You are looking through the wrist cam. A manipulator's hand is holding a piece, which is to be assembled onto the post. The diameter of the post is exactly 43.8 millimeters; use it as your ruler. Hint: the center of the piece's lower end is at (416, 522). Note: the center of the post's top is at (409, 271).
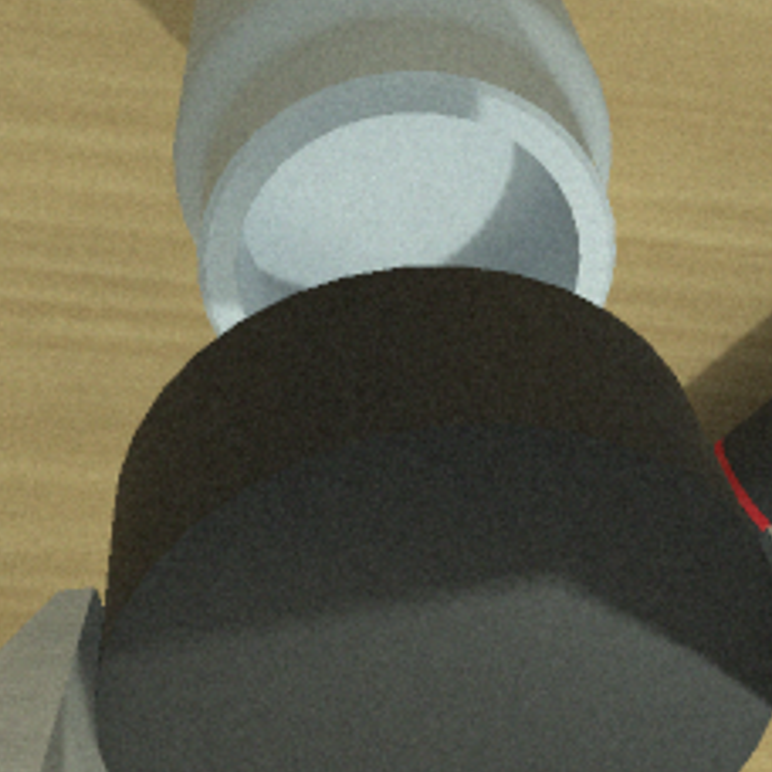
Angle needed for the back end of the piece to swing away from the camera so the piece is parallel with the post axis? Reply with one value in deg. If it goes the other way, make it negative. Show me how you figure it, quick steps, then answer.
If it were straight, the piece would be seen about 41° from end-on
It's seen about 40° from end-on
Its back end leans 41 - 40 = 1° nearer to the camera, so its leading end points further from the camera
So: +1
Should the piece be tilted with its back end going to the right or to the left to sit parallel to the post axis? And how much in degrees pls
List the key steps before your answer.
Leading end at (416, 522)
10 mm back along its center line: (432, 608)
If it were straight, that would be at (426, 611)
The difference has a component of 6.1 px to the right
At about 13.37 px/mm, that's 6.1 / 13.37 = 0.5 mm
Its back end leans asin(0.5 / 10) = 3° that way, so its leading end points to the left
So: left, 3 degrees
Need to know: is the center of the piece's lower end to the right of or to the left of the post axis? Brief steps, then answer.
Leading end at (416, 522), post at (409, 271)
Gap along the axis ≈ 39.1 mm
Pushed straight on, it lands at (387, 274)
Its miss has a component of 21.4 px to the left
Scale that way ≈ 9.62 px/mm
Offset = 21.4 / 9.62 = 2.2 mm
So: left
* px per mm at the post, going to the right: 9.6
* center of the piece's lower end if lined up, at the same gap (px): (443, 519)
